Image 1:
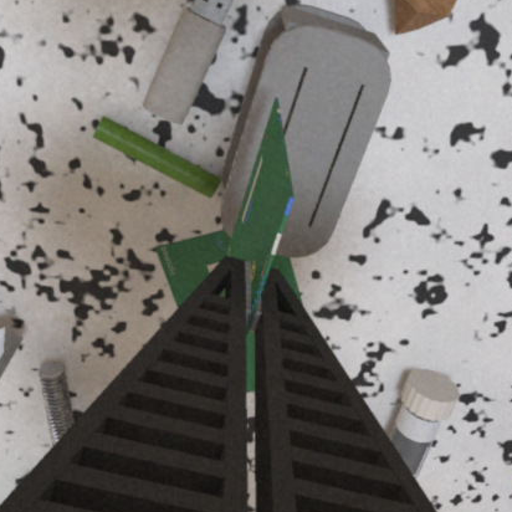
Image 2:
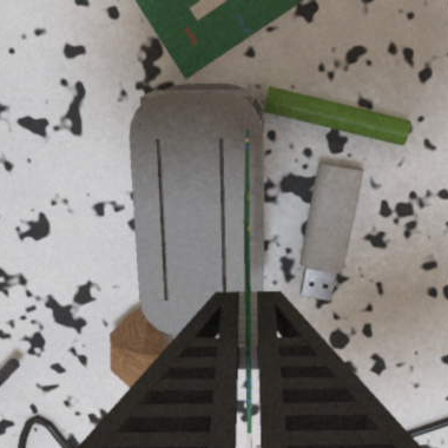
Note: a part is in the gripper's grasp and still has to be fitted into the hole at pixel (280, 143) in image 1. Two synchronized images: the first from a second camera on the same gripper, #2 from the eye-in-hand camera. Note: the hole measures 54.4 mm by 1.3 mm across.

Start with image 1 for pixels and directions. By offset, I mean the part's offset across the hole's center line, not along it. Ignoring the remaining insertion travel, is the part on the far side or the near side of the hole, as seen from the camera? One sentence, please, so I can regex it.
It is on the far side.
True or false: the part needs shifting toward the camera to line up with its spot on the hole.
True
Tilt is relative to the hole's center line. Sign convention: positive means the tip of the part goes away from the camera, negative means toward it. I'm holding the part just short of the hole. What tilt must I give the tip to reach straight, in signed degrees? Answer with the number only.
-3
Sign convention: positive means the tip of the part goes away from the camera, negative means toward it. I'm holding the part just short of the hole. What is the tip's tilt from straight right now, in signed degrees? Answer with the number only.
3
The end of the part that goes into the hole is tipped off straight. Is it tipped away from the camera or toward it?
away
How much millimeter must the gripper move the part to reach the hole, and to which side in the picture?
11 mm to the right
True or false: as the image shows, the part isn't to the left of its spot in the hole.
False
